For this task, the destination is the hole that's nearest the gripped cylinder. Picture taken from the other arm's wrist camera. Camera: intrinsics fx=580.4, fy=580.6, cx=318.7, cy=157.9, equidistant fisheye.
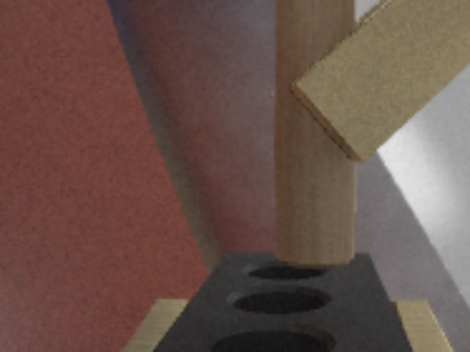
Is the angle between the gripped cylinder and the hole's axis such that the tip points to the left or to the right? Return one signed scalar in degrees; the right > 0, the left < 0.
0
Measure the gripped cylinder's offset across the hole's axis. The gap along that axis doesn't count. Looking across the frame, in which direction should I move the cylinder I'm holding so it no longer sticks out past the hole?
To the left.
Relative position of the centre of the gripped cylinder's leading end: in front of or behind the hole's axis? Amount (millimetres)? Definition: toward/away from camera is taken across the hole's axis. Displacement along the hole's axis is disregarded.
Can't tell exactly from this view: probably between 10.0 mm in front and 1.0 mm behind. I'd look again from closer, or from another side.
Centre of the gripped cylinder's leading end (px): [314, 260]
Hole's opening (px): [278, 298]
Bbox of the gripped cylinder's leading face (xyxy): [280, 253, 349, 268]
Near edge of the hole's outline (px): [277, 312]
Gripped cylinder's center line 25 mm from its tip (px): [314, 166]
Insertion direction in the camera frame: [0.00, 1.00, 0.04]
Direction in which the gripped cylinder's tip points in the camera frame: [0.00, 1.00, 0.04]
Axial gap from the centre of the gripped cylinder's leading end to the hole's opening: 11.2 mm
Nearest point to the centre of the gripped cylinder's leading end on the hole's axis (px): [278, 258]
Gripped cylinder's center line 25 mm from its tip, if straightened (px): [314, 166]
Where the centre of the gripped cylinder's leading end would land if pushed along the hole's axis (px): [314, 301]
